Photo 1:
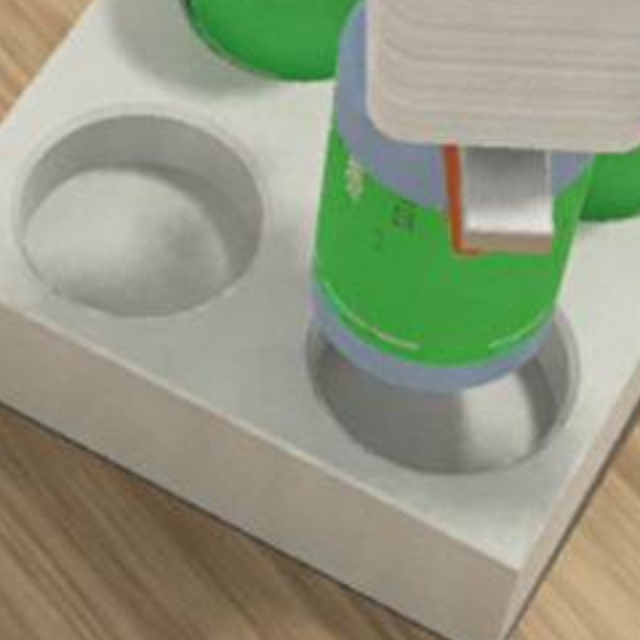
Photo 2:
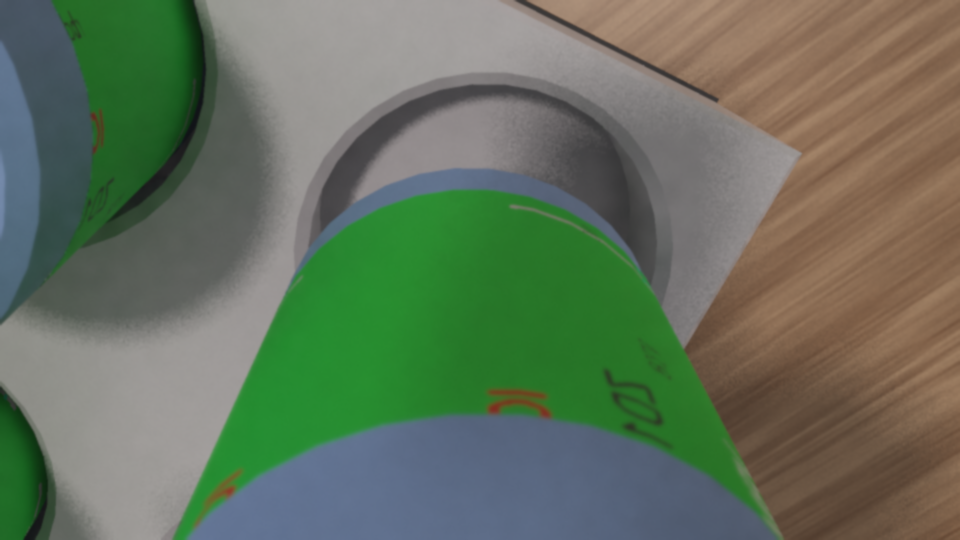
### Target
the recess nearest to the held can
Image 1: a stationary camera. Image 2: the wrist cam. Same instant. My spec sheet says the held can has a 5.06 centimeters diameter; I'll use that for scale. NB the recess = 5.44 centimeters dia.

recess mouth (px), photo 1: (442, 357)
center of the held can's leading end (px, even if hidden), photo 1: (430, 294)
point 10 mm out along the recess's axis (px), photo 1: (448, 333)
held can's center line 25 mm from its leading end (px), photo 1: (444, 223)
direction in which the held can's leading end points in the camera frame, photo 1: [0.02, 0.59, 0.80]
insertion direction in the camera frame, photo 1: [0.02, 0.55, 0.83]
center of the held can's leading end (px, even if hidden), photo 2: (469, 344)
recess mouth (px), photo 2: (485, 263)
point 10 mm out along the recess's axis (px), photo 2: (491, 287)
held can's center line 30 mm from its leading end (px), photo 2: (472, 468)
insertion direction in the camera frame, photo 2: [-0.07, -0.35, 0.93]
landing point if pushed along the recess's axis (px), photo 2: (461, 292)
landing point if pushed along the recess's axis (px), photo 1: (420, 341)
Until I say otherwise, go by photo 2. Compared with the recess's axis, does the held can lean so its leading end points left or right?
right
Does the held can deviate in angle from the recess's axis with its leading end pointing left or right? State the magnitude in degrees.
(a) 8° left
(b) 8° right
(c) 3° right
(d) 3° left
c
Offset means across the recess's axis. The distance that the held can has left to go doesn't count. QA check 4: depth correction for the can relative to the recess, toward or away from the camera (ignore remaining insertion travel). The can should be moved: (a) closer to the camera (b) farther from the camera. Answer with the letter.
a
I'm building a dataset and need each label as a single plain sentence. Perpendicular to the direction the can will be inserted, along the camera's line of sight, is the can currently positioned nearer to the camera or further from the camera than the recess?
It is positioned further from the camera.
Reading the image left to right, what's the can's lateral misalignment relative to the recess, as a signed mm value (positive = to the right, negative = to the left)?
-4 mm
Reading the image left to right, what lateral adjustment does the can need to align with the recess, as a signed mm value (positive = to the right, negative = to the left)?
+4 mm
